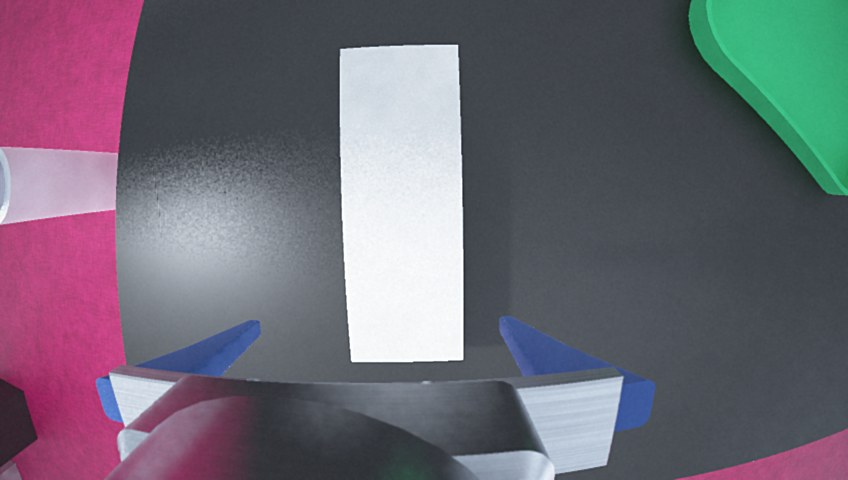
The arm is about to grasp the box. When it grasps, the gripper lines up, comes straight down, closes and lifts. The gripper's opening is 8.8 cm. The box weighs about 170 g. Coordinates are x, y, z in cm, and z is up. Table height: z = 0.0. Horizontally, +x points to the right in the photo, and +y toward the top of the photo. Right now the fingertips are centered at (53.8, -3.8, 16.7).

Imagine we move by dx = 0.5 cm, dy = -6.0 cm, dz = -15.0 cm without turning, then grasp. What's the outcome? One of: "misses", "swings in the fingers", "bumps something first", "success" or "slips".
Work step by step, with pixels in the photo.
Open fingertips: (347, 336) and (464, 333)
Their height above the table: 1.7 cm
Way in: clear.
The fingers overlap it by 2.3 cm from their tips.
Width at the pads: 7.7 cm
Once gripped, the pads press on it head-on.
Weight: about 170 g
Center of mass: (403, 205), 9.7 cm horizontally from the middle of where it's gripped
The pads can hold that.
Answer: success

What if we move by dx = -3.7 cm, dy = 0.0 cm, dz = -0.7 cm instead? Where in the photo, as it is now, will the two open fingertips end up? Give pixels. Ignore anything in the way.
(186, 316) and (395, 319)

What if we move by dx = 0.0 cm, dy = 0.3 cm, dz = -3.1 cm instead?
(285, 298) and (485, 294)
